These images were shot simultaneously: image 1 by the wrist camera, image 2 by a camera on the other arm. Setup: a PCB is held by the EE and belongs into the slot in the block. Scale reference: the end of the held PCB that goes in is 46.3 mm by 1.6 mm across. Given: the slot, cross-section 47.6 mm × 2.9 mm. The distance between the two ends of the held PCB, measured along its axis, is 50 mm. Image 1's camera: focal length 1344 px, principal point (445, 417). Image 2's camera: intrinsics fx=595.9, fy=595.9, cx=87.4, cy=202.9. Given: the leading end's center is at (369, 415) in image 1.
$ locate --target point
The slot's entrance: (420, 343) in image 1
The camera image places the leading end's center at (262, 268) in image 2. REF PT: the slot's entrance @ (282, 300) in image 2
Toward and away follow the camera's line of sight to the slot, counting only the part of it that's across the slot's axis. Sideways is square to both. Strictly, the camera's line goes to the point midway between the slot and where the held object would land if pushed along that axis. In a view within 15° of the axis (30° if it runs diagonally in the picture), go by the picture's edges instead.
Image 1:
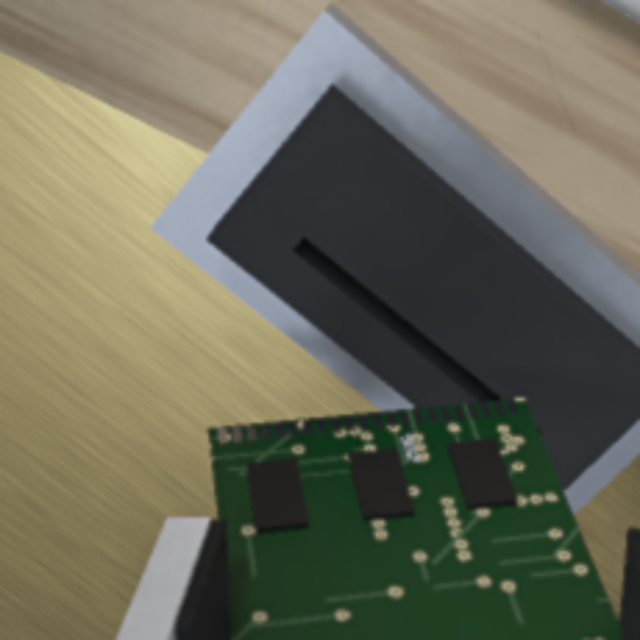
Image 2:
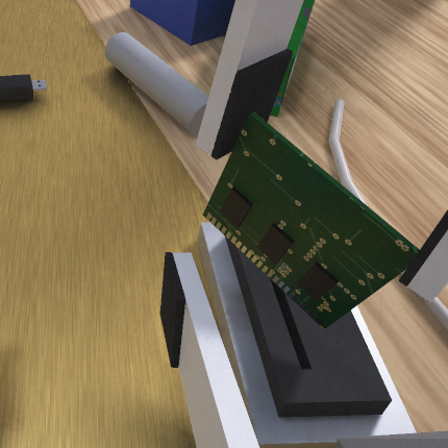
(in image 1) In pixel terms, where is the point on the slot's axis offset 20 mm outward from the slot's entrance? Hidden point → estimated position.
(411, 399)
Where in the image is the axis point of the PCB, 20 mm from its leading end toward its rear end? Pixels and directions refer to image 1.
(393, 506)
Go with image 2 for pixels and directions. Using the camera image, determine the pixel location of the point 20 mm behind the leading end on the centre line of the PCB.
(285, 238)
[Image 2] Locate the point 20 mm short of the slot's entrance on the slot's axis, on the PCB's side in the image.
(299, 255)
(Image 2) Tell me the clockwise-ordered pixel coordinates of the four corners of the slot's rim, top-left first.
(257, 243), (266, 243), (312, 369), (301, 369)
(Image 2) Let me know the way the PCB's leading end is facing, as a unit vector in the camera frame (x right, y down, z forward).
[-0.04, 0.48, 0.88]
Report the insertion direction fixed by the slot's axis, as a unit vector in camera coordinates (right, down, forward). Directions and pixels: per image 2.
[-0.03, 0.74, 0.67]
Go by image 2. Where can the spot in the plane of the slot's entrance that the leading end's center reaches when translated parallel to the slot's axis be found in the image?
(252, 297)
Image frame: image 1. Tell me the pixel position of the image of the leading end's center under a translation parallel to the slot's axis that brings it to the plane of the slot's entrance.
(377, 378)
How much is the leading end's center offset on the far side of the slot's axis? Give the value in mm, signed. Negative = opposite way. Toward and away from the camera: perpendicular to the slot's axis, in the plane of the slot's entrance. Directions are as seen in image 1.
7.1
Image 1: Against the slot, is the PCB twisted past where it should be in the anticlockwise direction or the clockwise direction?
anticlockwise
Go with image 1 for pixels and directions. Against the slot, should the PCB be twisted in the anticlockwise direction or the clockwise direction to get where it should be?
clockwise
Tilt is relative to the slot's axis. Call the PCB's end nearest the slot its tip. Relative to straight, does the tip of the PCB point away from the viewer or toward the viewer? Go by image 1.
toward
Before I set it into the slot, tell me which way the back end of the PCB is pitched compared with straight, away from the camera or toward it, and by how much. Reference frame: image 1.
Away from the camera by 9.5°
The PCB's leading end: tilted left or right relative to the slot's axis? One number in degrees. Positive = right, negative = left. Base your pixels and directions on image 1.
-16.7
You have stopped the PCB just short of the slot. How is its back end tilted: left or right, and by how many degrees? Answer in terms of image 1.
Right, 16.7°
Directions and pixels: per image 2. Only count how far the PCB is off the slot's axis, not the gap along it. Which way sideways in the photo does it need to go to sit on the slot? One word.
right
